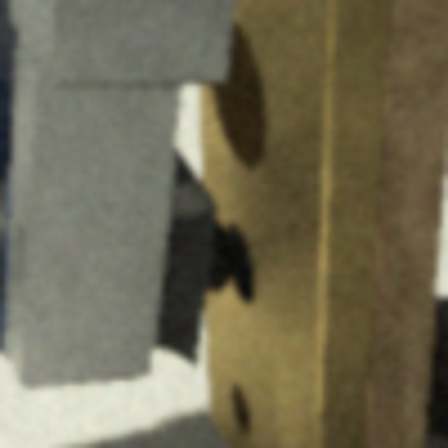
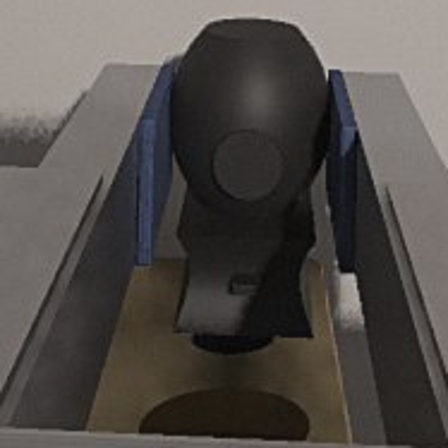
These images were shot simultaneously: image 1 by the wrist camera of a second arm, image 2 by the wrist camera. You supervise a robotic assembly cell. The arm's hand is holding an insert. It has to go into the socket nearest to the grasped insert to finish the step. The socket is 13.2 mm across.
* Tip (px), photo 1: (218, 255)
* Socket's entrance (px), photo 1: (239, 264)
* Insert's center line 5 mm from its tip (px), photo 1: (189, 257)
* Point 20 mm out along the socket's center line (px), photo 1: (123, 291)
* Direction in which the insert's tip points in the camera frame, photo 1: [0.91, -0.13, 0.38]
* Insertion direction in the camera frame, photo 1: [0.91, -0.28, 0.32]
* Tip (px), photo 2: (244, 320)
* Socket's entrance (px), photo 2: (232, 337)
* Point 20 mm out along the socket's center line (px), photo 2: (230, 204)
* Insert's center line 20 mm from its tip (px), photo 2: (248, 193)
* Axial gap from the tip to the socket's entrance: 3 mm
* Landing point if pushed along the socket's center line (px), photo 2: (245, 339)
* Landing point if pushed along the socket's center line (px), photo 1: (234, 251)
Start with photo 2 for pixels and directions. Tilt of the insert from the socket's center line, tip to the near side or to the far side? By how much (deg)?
8.6° to the far side
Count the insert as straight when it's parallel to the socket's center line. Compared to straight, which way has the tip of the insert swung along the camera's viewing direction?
Away from the camera
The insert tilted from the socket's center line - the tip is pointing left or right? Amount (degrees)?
2.8° left
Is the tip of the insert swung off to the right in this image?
No.
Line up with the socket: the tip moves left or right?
Left
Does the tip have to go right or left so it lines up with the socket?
Left
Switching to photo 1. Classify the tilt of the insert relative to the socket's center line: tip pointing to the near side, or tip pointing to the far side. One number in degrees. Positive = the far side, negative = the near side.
2.2
